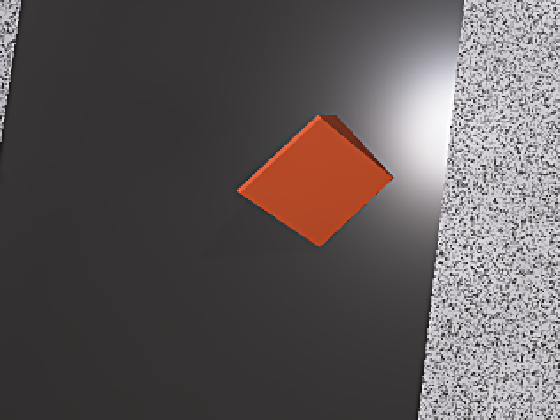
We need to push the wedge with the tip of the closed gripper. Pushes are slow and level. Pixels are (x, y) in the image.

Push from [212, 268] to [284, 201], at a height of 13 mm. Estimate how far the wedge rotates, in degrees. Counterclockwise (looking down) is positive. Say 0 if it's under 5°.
0
